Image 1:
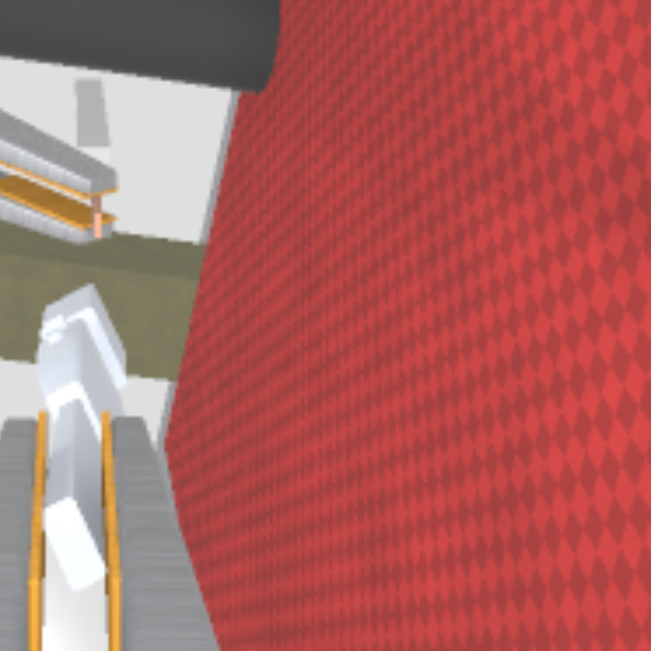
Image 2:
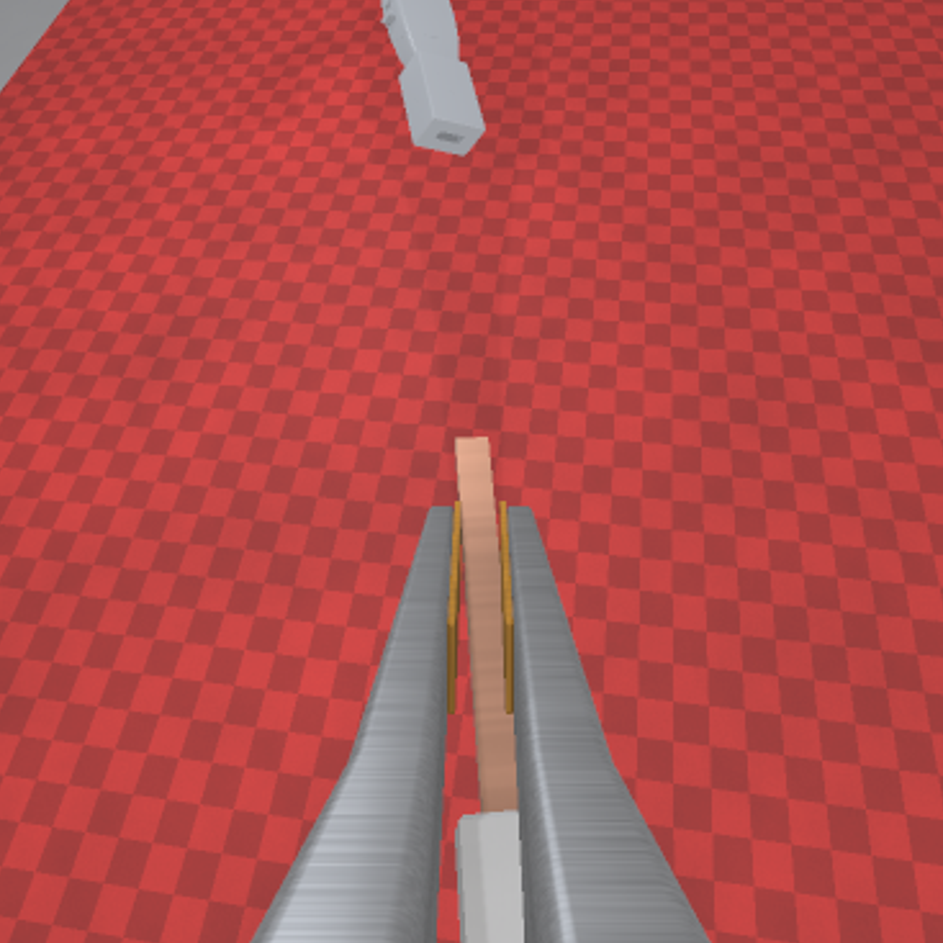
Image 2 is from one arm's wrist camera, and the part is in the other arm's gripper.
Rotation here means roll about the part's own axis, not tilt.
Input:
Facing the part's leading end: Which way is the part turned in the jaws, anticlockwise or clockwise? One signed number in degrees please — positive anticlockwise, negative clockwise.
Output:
-26

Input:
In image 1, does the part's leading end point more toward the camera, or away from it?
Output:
away
